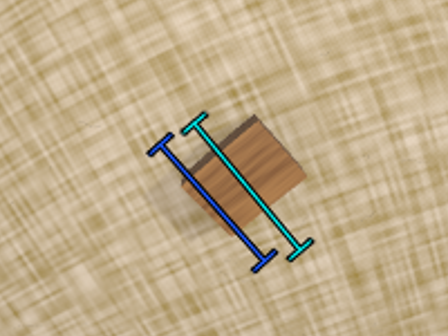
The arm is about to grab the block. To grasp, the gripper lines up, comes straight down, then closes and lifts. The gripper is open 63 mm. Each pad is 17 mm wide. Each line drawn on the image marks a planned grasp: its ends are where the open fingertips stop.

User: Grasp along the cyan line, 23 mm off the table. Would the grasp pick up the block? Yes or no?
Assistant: No
